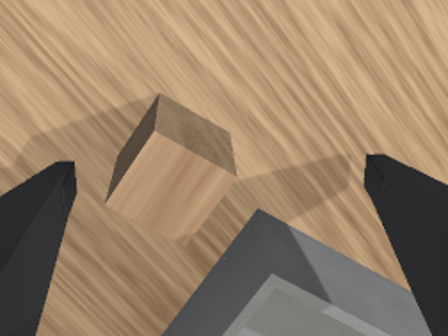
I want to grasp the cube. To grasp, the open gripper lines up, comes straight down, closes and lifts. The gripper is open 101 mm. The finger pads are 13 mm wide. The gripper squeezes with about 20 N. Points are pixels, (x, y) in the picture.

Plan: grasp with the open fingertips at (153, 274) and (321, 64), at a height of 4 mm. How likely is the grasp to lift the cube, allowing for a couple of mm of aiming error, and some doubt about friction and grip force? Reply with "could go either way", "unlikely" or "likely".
could go either way
